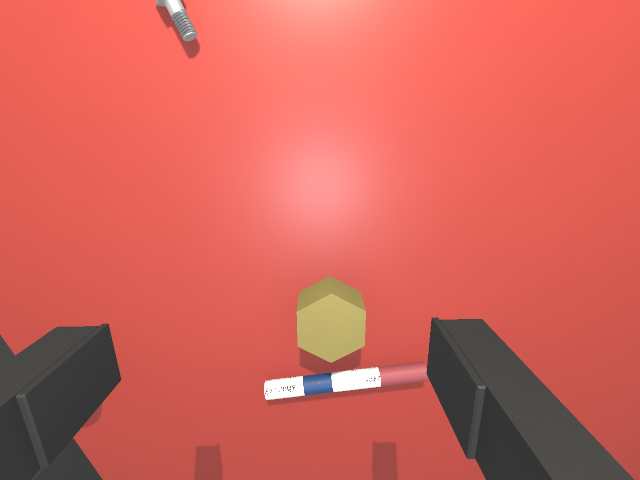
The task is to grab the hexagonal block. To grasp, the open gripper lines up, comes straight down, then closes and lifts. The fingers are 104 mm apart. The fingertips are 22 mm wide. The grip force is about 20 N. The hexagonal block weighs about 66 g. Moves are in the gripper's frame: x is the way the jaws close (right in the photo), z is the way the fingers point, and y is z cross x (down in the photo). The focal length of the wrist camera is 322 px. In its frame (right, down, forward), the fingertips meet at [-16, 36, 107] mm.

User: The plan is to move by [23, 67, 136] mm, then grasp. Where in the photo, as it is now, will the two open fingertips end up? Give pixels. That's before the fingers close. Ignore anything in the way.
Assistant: [264, 318] and [395, 316]

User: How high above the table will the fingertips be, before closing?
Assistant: 15 mm

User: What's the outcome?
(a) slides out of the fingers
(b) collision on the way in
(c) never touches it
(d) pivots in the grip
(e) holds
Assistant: e

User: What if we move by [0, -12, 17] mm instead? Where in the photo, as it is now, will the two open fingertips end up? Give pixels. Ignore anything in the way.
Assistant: [136, 296] and [416, 291]

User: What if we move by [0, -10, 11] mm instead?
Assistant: [129, 307] and [420, 302]
